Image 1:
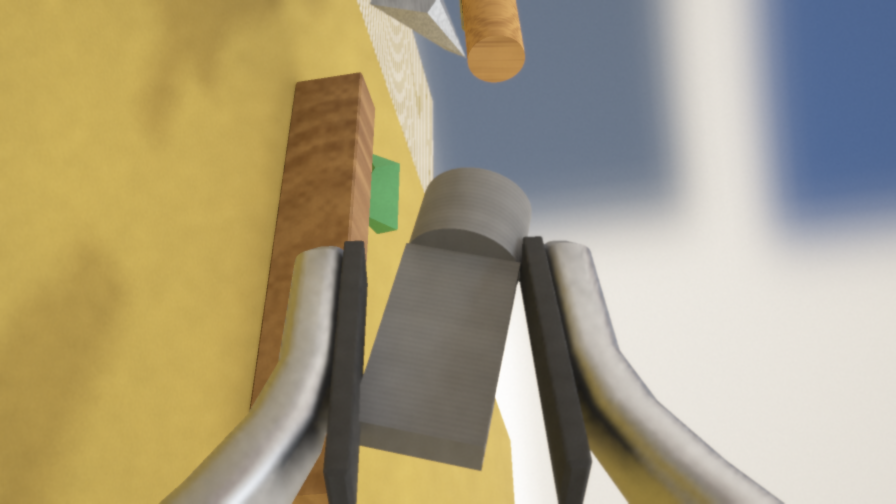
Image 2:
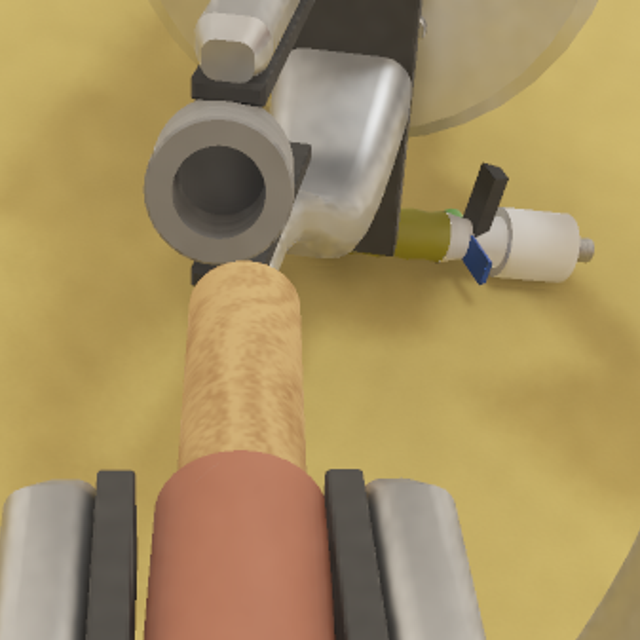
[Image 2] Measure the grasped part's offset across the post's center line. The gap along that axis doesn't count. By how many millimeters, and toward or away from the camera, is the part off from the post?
4.5 mm away from the camera.

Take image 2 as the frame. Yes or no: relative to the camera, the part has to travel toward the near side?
Yes

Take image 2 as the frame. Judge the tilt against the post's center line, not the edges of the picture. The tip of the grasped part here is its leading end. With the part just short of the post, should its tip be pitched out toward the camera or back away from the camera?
Back away from the camera

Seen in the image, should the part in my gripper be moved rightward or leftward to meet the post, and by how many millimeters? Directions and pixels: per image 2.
Rightward, 2.5 mm

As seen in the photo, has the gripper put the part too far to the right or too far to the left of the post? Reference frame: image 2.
It has put it too far to the left.
